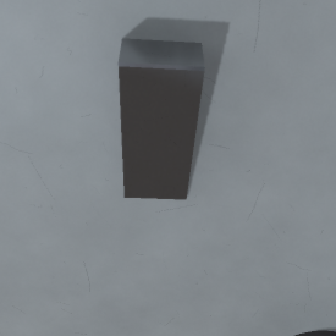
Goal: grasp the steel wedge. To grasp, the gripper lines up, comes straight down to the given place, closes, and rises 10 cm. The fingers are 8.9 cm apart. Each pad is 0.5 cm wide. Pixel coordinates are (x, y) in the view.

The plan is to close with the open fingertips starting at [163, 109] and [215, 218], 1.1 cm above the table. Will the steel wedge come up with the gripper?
No.
